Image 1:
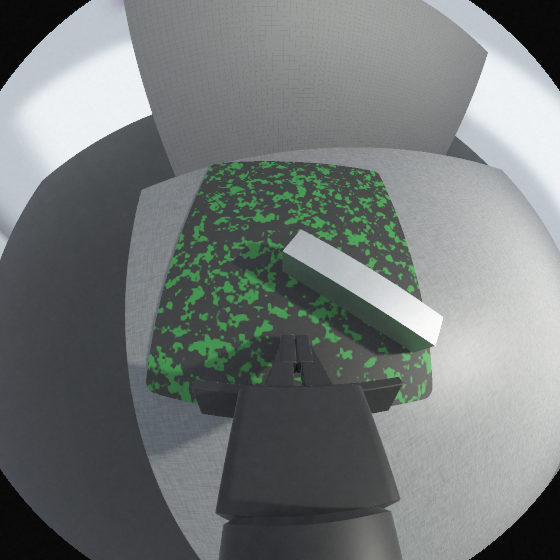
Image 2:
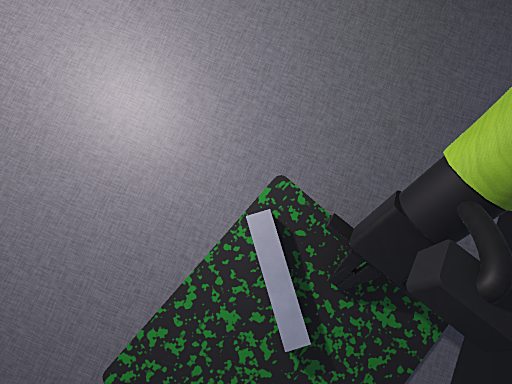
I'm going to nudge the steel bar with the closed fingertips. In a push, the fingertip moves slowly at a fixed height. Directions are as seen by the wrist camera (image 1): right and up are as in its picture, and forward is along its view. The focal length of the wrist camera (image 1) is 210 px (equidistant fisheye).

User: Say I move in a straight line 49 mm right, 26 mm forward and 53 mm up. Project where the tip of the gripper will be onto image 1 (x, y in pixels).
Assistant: [350, 267]

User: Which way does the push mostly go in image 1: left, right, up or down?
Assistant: up

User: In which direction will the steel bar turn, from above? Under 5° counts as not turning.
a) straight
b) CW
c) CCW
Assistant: b

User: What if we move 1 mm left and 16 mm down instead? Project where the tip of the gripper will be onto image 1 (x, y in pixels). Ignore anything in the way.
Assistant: [293, 361]

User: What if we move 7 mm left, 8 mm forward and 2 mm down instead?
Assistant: [284, 339]

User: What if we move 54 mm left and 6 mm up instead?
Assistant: [218, 330]

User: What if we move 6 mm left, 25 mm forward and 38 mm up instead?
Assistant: [285, 285]
